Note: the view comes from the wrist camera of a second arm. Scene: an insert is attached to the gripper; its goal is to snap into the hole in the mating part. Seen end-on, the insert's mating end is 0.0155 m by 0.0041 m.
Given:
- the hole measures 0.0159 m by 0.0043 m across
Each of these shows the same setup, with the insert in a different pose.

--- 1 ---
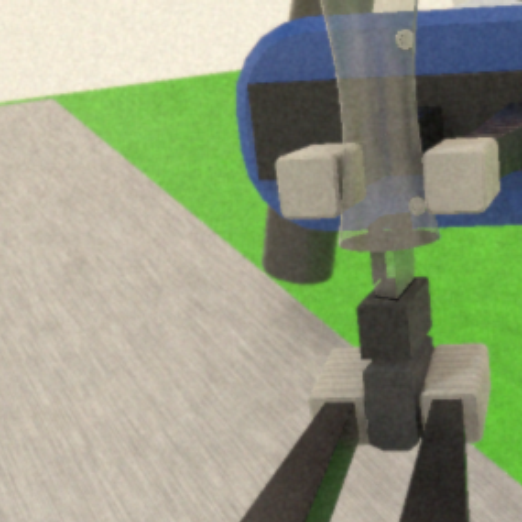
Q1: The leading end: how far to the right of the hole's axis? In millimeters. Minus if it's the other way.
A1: 0.0

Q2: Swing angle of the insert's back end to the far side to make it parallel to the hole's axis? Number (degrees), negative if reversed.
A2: 0
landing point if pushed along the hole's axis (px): (394, 289)

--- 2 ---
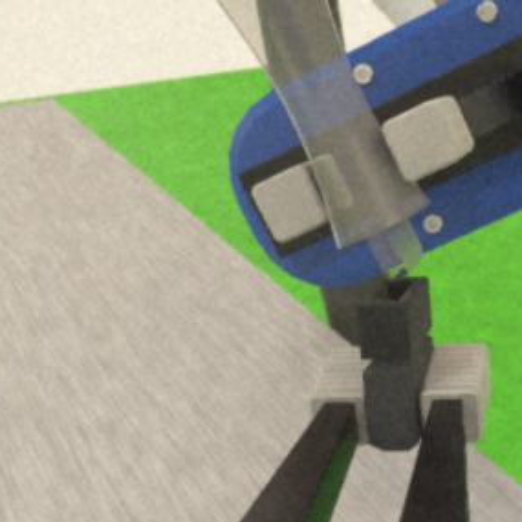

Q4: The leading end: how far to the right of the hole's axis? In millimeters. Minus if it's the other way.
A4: 2.1

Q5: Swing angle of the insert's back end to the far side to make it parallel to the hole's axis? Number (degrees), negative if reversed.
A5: -5
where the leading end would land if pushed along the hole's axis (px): (407, 289)

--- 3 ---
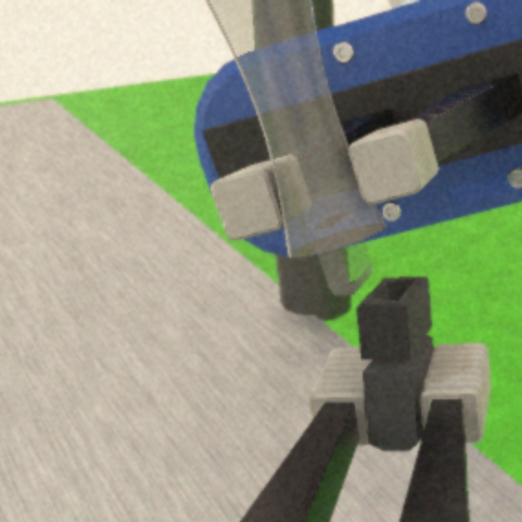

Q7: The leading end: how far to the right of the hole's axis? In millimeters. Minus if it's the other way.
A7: -6.3

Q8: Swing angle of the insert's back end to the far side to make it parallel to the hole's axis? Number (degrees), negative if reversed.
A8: -2
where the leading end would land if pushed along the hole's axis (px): (352, 290)

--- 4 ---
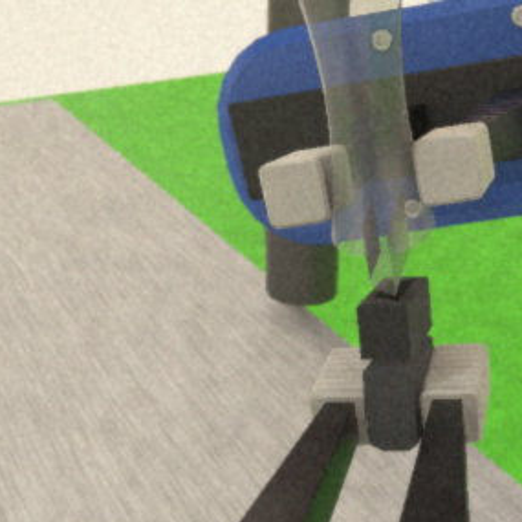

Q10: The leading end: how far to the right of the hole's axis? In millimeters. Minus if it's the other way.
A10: -0.4

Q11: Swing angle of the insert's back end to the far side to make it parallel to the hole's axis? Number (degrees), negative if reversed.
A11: 14
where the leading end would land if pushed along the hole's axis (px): (391, 292)

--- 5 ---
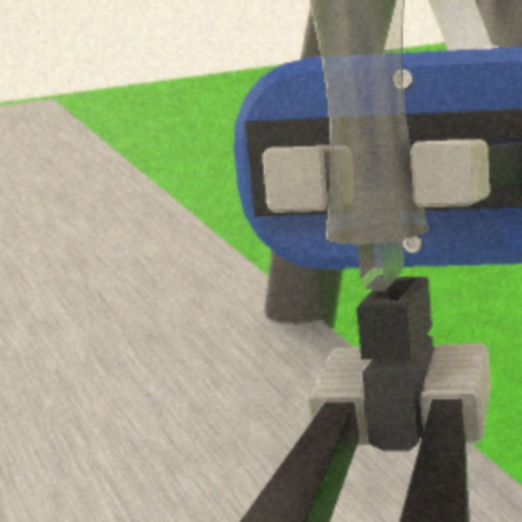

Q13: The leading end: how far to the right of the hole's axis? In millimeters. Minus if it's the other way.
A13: -1.7

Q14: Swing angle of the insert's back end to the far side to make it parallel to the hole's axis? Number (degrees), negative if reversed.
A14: 0
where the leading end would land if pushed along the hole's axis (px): (382, 291)

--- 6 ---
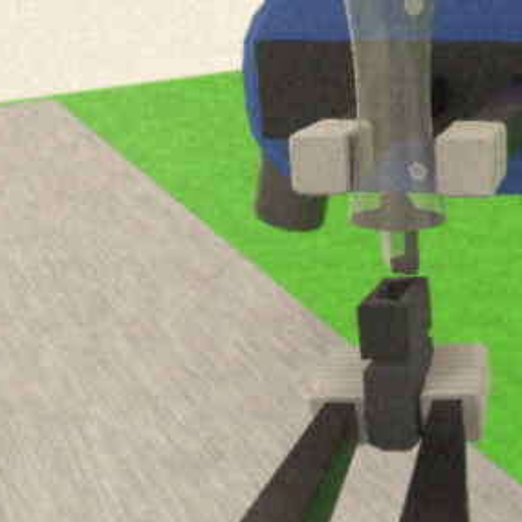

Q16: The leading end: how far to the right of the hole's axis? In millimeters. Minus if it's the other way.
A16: 1.1

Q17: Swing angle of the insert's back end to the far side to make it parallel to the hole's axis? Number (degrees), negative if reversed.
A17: 3
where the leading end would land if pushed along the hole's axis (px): (400, 279)

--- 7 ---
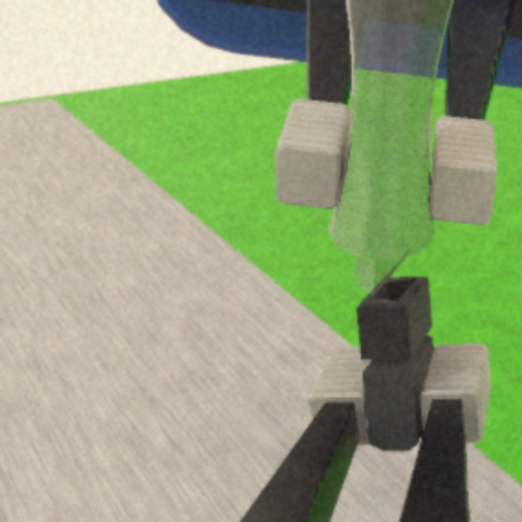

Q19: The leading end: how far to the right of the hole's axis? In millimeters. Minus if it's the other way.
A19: -2.0

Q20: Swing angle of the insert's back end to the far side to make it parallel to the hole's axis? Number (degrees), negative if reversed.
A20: 18
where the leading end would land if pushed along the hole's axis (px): (380, 287)

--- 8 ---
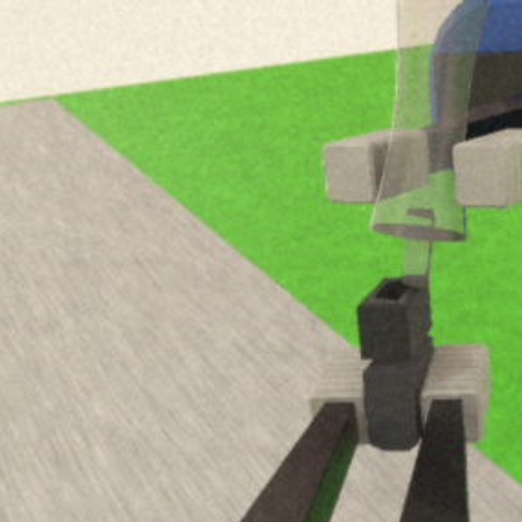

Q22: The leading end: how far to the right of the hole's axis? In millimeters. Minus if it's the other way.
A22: 3.2

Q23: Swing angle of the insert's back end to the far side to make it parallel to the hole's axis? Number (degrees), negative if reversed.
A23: -2
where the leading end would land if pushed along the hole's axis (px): (414, 284)
